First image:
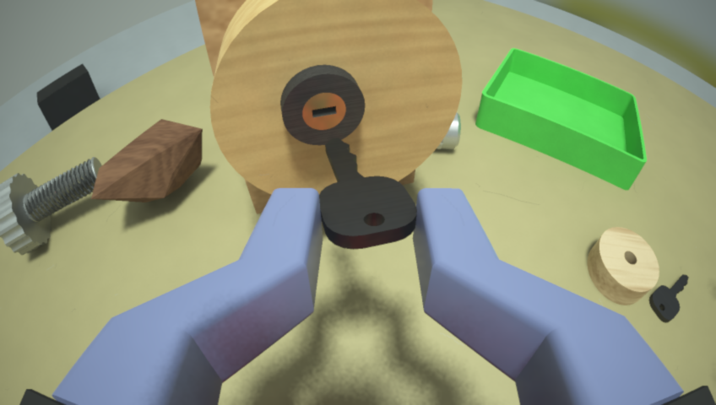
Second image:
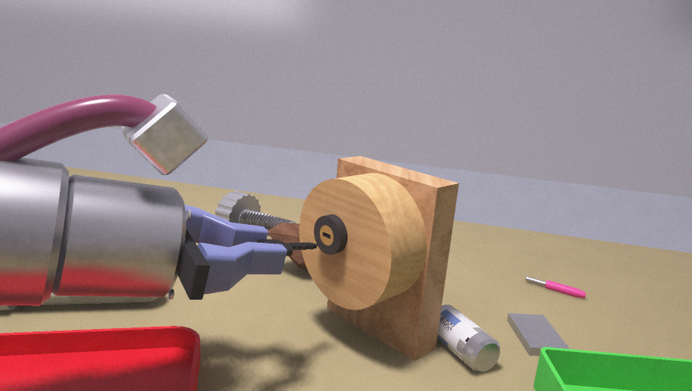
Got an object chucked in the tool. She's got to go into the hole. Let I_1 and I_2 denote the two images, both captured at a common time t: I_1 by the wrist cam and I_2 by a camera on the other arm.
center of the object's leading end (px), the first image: (335, 142)
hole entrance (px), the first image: (324, 111)
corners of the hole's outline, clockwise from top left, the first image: (311, 109), (335, 105), (336, 113), (312, 117)
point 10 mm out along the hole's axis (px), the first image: (330, 131)
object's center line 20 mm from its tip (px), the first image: (352, 179)
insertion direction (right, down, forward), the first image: [-0.26, -0.72, 0.64]
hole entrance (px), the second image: (326, 235)
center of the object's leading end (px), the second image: (315, 245)
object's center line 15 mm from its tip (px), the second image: (297, 246)
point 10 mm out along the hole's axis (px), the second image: (314, 238)
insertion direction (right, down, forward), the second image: [0.71, -0.13, 0.69]
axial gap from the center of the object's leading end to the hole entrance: 0.0093 m
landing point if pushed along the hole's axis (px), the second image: (327, 242)
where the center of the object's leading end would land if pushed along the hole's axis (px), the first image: (329, 123)

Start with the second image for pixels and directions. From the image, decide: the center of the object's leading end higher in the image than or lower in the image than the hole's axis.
lower

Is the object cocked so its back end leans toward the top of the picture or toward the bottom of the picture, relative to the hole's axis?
up

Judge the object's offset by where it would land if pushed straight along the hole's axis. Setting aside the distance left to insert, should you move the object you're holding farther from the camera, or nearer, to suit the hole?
Nearer

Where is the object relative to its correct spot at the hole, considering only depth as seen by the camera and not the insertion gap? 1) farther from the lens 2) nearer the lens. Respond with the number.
1

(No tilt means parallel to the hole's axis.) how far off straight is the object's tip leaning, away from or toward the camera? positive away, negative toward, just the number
+6°

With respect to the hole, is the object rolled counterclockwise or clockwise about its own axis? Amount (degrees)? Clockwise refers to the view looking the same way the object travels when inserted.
2° clockwise

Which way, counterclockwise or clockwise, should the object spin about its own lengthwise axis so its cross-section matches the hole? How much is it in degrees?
2° counterclockwise

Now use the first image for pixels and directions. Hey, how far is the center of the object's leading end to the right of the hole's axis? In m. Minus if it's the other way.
0.0002
